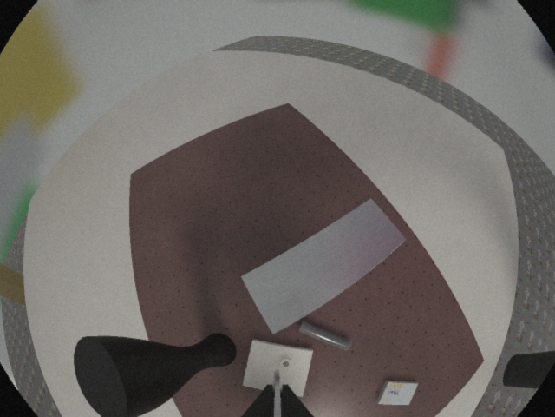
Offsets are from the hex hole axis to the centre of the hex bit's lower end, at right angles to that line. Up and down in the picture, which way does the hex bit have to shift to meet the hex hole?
Down
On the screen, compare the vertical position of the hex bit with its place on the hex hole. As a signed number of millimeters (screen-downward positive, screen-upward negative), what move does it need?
+3 mm
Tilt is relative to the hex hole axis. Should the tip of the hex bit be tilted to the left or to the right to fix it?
The tip should be tilted to the right.
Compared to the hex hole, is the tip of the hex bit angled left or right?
Left.
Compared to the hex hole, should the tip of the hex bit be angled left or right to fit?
Right.
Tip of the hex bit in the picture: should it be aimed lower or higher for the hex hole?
higher
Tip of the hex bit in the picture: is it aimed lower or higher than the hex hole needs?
lower
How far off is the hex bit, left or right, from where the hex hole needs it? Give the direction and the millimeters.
4 mm left
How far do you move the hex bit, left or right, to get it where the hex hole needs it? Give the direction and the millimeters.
4 mm right
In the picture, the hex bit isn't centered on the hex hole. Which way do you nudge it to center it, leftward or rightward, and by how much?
Rightward, 4 mm
